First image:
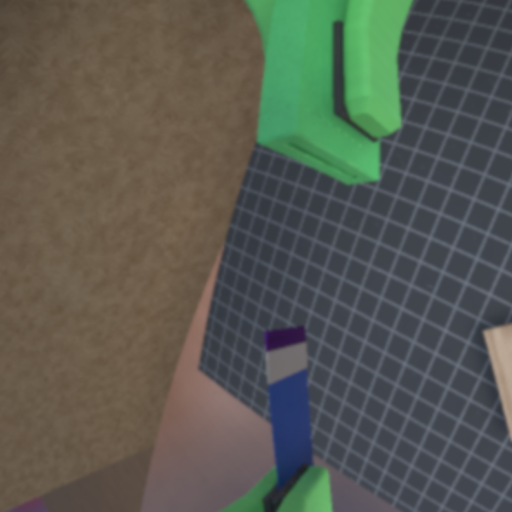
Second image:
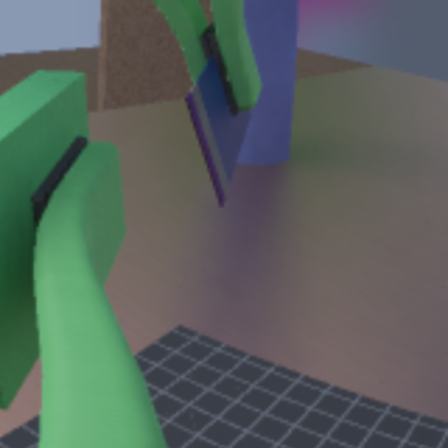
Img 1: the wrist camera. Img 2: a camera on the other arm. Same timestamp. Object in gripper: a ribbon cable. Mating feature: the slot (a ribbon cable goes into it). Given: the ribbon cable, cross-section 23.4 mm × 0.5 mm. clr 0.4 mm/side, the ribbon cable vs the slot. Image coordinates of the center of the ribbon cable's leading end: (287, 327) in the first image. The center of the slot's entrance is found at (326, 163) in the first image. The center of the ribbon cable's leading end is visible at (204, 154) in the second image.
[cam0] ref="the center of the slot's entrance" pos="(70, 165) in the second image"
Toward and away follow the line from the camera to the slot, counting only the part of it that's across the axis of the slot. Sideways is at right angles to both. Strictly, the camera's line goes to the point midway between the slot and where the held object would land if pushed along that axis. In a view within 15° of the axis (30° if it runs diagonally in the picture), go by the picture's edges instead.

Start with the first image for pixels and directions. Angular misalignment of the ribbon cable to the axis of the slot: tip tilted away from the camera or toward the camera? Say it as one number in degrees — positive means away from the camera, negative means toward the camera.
1

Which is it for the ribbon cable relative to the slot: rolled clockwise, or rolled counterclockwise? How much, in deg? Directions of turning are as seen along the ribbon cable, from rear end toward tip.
clockwise, 15°

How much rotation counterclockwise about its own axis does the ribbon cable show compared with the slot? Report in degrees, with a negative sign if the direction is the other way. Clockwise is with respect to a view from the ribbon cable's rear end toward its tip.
-15

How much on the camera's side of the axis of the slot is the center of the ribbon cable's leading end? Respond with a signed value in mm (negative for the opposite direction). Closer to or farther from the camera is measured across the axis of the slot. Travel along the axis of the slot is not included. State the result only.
-16

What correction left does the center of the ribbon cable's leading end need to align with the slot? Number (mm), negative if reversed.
-7

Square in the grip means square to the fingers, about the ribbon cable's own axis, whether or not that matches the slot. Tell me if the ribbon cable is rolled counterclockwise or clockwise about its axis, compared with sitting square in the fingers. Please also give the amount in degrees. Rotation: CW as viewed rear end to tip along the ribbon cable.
0°

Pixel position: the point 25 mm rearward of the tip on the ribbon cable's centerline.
(294, 442)

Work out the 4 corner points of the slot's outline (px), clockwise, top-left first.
(284, 144), (290, 143), (359, 178), (353, 179)

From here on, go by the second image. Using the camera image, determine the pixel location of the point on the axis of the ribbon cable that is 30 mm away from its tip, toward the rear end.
(226, 104)

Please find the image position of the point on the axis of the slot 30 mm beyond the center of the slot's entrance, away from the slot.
(125, 105)

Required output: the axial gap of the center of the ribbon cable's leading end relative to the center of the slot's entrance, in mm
30 mm

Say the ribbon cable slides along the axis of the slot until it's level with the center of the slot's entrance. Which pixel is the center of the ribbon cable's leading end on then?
(169, 227)

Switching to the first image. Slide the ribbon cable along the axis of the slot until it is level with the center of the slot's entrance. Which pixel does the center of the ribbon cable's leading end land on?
(287, 187)
